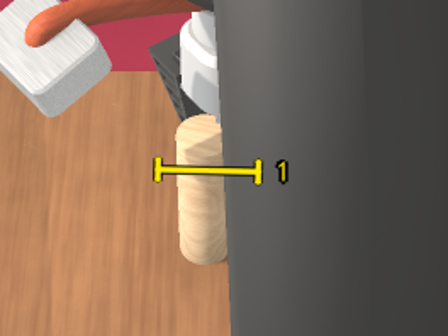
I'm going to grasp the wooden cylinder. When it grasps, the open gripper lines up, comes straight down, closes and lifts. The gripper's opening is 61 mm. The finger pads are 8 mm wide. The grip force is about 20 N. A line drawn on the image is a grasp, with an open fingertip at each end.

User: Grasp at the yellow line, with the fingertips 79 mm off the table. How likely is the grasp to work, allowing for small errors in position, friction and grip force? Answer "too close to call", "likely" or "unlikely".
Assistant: likely
